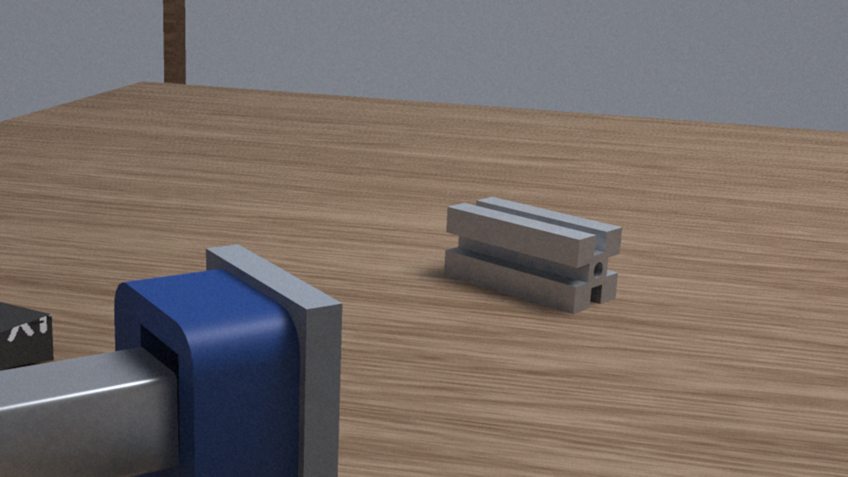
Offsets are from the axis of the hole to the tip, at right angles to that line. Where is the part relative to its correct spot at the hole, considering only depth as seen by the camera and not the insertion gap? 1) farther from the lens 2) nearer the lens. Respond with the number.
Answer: 1
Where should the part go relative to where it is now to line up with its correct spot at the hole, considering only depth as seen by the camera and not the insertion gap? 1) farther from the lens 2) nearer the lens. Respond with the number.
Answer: 2
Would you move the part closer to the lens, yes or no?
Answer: Yes
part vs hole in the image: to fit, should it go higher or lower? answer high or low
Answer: high
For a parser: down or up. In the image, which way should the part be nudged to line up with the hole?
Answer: up
